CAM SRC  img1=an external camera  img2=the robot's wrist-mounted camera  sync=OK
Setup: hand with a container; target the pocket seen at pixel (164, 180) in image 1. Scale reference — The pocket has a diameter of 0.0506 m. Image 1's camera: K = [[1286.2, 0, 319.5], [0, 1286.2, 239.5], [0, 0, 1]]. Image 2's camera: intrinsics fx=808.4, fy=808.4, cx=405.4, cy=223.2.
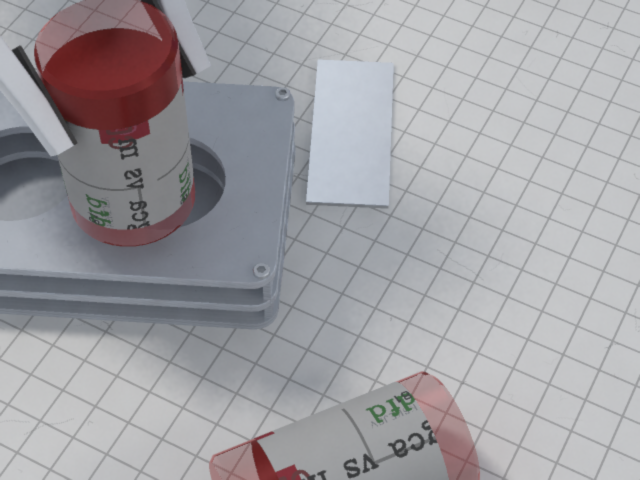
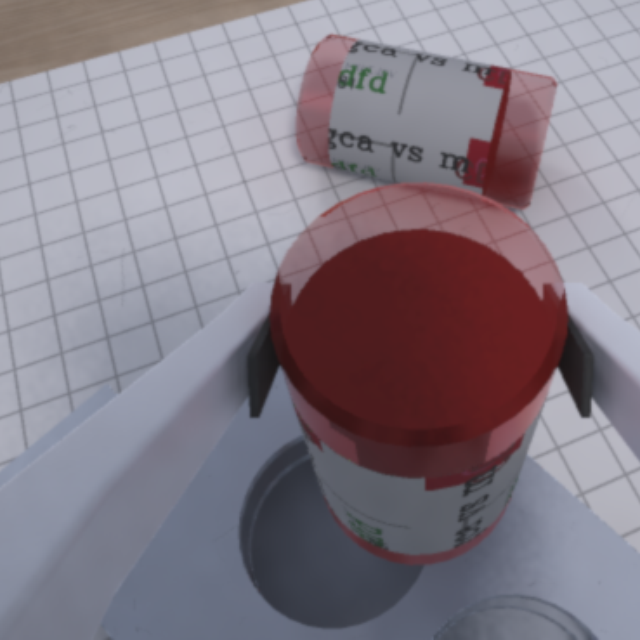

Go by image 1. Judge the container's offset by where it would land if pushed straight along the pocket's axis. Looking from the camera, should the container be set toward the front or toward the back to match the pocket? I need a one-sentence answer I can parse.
It should be set toward the back.
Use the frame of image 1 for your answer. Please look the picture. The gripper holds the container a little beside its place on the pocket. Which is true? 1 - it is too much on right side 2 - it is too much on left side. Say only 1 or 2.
2
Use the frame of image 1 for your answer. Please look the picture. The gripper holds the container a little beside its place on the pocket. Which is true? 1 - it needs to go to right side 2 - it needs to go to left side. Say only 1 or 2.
1
